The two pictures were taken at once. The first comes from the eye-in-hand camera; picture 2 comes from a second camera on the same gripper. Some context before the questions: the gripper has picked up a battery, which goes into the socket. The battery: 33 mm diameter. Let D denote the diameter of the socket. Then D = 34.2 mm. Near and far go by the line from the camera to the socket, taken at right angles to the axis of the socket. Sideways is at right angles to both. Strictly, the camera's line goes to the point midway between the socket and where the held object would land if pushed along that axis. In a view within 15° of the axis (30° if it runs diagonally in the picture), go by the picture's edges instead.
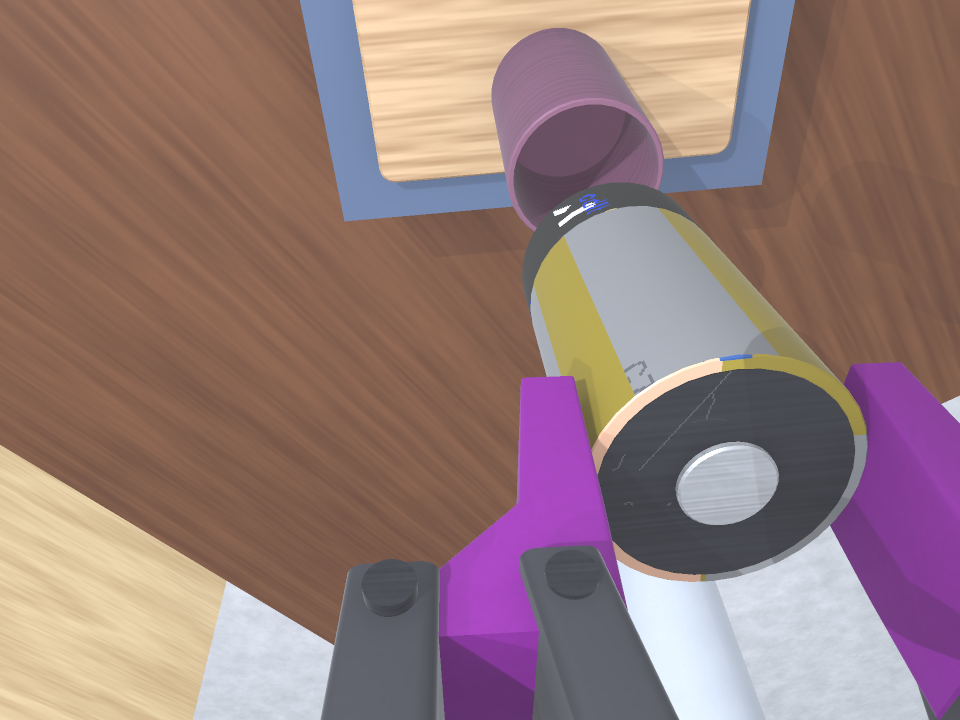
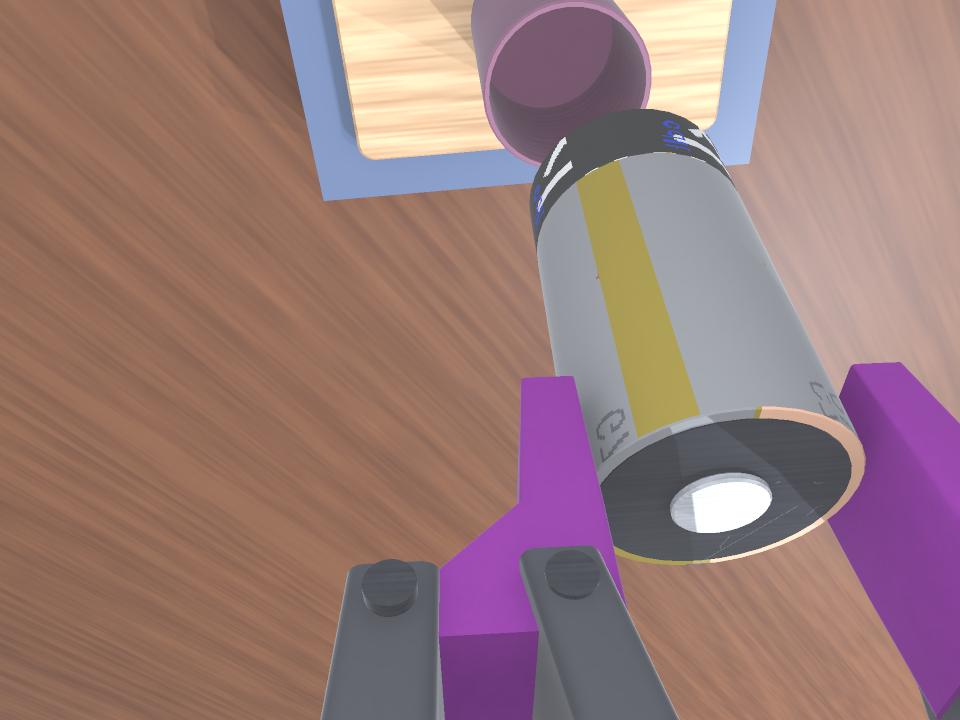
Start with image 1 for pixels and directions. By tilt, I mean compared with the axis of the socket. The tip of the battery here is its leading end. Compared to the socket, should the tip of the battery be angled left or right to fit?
Right.
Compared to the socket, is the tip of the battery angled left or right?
Left.
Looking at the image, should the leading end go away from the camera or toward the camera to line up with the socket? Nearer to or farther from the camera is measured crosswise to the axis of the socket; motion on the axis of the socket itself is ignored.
away
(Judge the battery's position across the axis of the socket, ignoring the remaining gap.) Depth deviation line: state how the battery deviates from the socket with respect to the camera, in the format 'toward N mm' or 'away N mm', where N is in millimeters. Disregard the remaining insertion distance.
toward 3.8 mm
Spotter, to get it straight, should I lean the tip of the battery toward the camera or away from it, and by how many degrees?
Toward the camera, 8°
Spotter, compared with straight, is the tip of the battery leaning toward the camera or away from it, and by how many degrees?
Away from the camera, 8°
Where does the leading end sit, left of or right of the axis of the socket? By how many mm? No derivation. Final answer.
left, 2.0 mm
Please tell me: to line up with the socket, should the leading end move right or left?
right
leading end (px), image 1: (610, 269)
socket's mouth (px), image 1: (586, 176)
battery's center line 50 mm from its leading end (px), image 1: (694, 425)
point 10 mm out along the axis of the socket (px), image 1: (593, 196)
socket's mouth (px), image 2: (567, 91)
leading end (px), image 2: (624, 196)
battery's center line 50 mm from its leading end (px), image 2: (695, 424)
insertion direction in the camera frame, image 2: [-0.06, -0.62, 0.78]
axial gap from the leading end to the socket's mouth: 45.2 mm
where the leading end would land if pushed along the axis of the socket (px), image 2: (581, 103)
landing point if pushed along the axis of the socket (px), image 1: (572, 166)
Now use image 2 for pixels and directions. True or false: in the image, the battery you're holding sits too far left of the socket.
False
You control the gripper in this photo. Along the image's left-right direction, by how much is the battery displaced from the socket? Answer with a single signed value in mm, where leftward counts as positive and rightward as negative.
-1.7 mm
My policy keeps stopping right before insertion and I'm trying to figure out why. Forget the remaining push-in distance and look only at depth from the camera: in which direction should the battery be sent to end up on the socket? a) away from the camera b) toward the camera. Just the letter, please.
b
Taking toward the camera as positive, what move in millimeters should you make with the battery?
3.9 mm
